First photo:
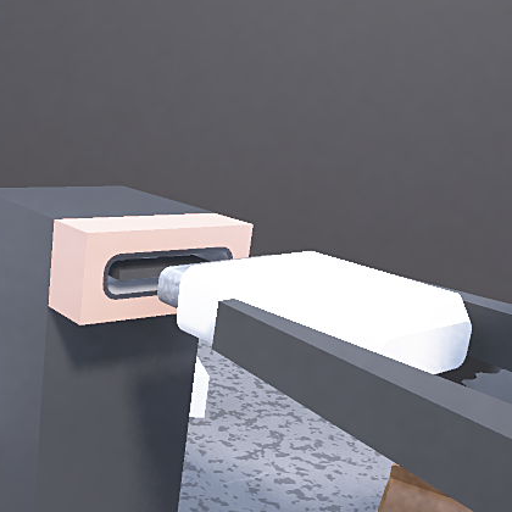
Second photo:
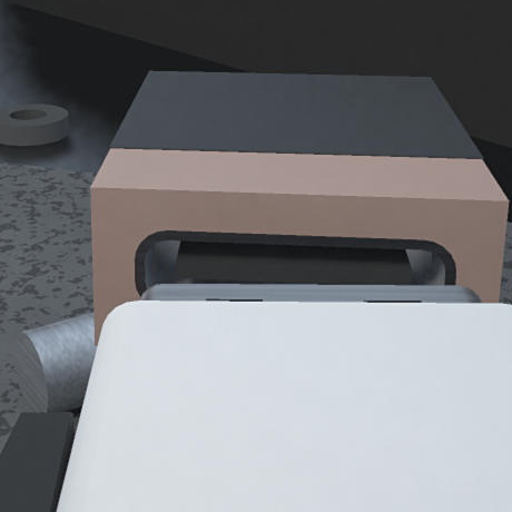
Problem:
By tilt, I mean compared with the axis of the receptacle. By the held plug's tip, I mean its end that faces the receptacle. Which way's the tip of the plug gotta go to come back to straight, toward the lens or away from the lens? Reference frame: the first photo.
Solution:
Away
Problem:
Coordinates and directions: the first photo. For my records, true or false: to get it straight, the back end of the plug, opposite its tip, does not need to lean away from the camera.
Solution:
True
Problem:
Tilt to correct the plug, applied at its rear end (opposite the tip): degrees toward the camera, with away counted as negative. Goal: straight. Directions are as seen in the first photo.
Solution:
3°
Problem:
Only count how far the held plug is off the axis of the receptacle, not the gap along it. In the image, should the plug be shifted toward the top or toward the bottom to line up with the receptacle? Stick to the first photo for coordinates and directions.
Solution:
Toward the bottom
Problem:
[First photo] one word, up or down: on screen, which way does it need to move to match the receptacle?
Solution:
down
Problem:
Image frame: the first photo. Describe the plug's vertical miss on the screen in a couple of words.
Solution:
Too far up
